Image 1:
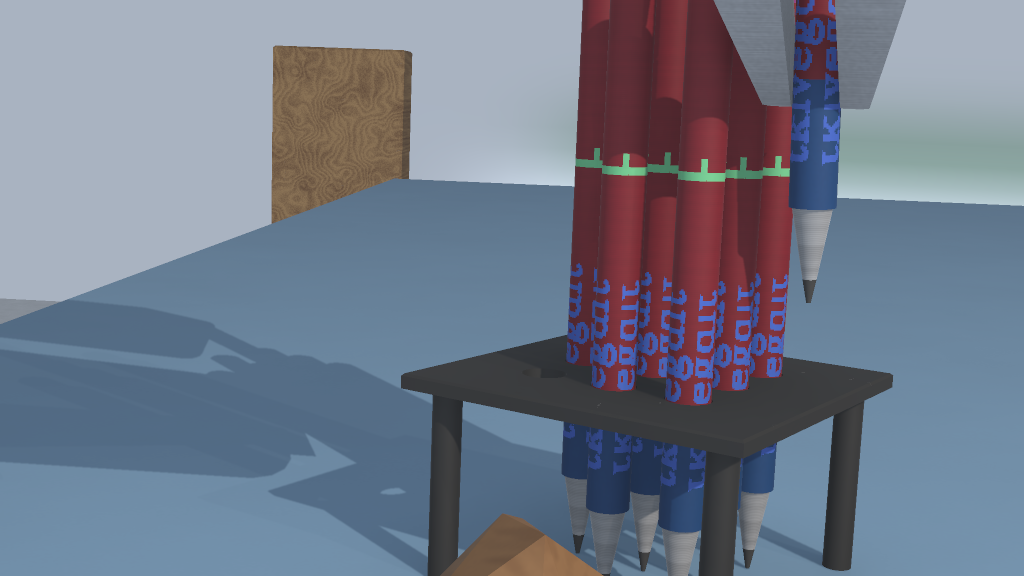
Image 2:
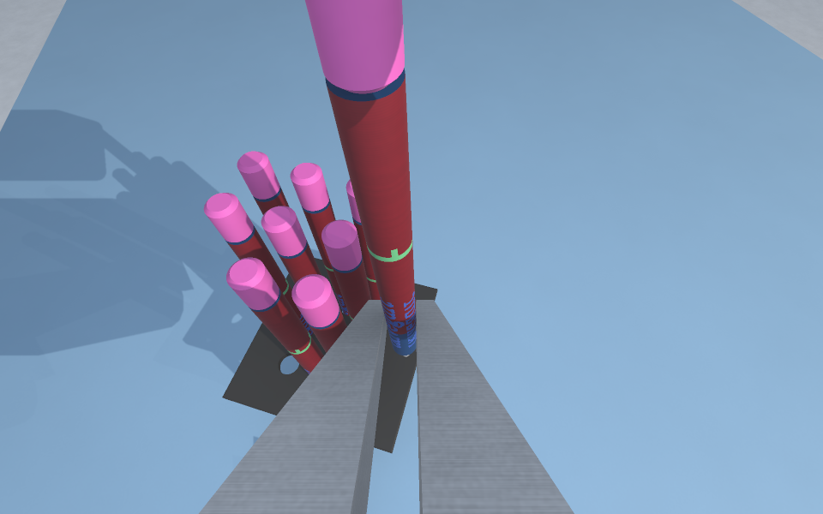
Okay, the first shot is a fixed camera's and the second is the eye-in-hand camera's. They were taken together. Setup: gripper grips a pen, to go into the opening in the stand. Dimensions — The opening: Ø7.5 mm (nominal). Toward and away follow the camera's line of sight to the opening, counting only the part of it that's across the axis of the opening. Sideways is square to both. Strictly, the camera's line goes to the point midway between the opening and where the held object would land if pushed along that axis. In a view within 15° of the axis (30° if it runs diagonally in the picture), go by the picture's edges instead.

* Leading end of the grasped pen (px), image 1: (808, 302)
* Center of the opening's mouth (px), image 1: (544, 373)
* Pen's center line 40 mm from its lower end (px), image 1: (819, 35)
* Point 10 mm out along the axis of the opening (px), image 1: (546, 313)
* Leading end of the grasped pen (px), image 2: (406, 356)
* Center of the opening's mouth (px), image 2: (288, 363)
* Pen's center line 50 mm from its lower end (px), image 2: (397, 291)
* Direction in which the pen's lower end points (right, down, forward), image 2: [0.03, 0.49, 0.87]
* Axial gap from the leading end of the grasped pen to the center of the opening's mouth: 15.9 mm
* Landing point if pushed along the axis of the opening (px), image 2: (407, 370)
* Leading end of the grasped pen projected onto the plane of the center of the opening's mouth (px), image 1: (801, 404)

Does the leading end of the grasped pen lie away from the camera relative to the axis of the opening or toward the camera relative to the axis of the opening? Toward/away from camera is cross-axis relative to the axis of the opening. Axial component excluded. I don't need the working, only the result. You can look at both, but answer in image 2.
Toward

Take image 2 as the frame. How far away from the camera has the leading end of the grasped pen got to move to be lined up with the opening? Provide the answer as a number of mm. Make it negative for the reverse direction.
+24.2

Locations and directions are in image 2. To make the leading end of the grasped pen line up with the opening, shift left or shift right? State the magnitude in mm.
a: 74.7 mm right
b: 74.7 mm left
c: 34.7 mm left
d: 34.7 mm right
c

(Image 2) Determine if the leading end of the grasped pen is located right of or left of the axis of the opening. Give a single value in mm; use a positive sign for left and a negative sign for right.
-34.7

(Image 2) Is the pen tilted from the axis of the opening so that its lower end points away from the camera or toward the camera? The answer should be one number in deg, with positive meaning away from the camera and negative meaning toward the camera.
+1
